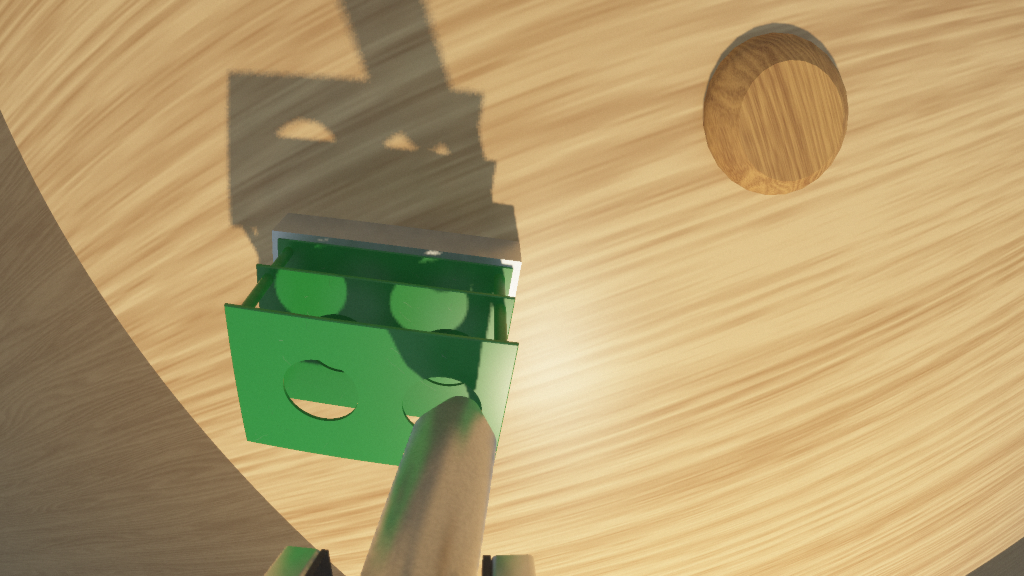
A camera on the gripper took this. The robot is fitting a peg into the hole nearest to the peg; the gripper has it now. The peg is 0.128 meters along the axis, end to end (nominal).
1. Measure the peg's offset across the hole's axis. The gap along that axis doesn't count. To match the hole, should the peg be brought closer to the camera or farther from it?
Farther

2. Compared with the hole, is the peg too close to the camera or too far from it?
Too close

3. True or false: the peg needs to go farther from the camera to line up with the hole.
True

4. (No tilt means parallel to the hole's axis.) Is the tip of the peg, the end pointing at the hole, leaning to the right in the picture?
Yes

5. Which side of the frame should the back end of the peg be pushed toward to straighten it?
Right

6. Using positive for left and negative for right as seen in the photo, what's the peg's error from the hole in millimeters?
-7.4 mm

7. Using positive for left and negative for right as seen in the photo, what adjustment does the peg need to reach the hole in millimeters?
+7.4 mm

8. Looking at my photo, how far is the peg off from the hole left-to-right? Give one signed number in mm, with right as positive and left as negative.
+7.4 mm

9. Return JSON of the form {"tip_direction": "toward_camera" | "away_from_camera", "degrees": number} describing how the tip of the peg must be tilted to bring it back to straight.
{"tip_direction": "toward_camera", "degrees": 5}

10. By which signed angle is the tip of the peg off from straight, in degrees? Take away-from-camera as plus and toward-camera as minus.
+5°

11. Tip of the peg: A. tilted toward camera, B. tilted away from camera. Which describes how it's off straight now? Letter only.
B
